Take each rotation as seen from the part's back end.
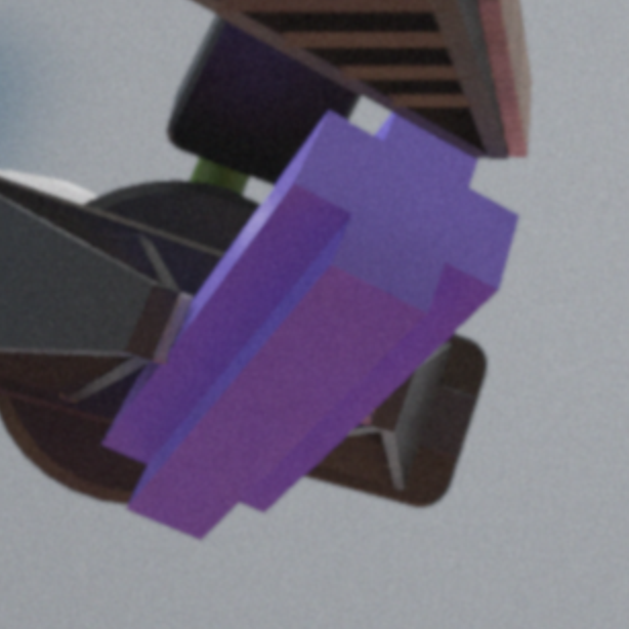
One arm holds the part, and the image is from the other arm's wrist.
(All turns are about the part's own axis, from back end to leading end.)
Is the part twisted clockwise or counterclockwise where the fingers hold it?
counterclockwise
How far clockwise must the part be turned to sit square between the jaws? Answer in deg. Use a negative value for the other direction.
8
